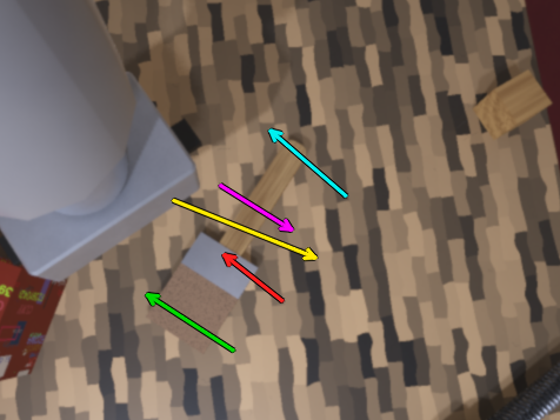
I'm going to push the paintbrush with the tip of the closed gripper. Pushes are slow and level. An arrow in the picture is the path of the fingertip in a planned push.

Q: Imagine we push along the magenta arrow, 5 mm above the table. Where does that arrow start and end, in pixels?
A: From [220, 185] to [291, 229]

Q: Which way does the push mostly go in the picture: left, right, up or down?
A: right

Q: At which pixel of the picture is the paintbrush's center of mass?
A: [226, 256]

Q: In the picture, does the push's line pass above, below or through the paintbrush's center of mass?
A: Above it

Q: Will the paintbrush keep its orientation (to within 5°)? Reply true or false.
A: false
